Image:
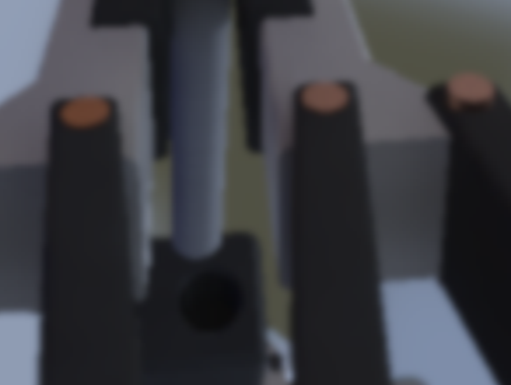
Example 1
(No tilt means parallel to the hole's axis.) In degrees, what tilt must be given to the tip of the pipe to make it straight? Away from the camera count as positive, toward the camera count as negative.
+6°

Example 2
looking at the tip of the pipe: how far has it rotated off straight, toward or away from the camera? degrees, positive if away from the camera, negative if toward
-6°

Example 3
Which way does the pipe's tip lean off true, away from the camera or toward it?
Toward

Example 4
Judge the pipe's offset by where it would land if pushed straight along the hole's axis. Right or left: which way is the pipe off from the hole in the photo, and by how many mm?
Left, 3.0 mm

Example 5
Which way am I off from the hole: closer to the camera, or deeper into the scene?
Deeper into the scene.
